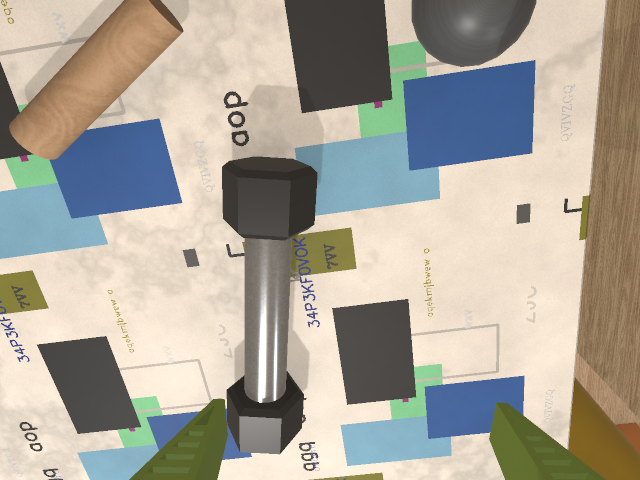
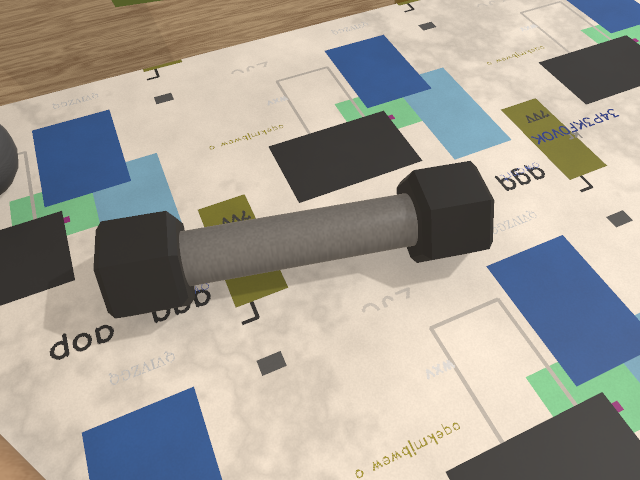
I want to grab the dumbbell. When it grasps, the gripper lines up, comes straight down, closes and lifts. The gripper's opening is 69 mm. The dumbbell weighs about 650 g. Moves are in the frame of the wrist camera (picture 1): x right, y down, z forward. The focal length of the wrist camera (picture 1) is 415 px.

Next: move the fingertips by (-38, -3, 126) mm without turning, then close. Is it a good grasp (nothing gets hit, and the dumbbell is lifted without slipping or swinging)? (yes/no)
yes
